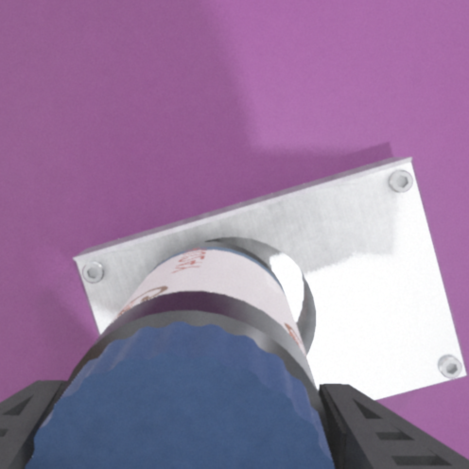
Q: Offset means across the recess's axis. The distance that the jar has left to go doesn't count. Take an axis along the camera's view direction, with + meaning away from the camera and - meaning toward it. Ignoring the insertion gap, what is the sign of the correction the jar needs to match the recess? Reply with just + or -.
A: +

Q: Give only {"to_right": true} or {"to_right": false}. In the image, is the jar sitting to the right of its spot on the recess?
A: {"to_right": false}

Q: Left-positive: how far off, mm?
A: 5.7 mm

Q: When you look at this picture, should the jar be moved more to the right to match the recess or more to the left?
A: right

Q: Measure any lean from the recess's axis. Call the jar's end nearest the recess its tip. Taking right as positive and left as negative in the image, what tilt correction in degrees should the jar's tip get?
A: -2°

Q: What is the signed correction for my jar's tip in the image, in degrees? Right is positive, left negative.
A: -2°
